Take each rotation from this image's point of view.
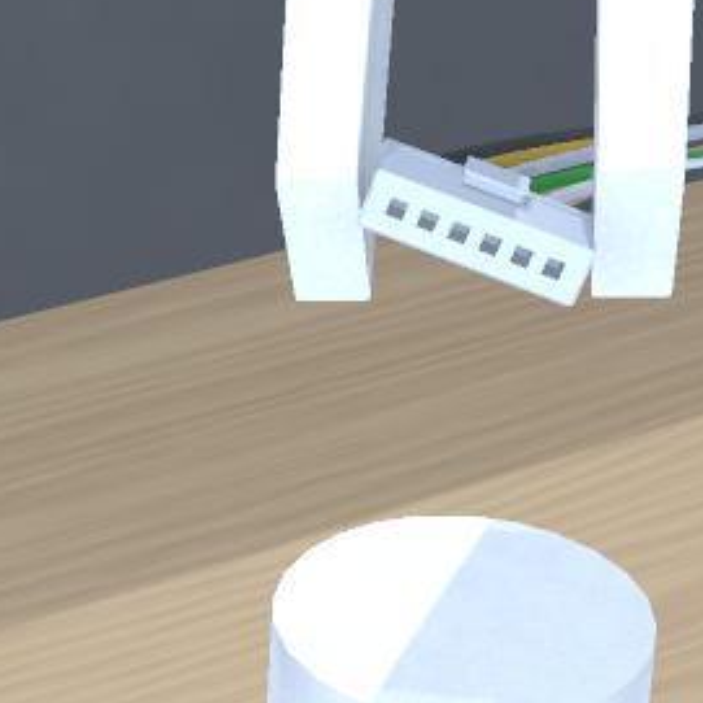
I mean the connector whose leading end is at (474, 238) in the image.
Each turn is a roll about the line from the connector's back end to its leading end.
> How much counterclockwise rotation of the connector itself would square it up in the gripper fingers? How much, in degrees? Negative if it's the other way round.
+22
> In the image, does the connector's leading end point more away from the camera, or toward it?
Toward
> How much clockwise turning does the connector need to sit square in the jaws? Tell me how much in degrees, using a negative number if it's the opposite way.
-22
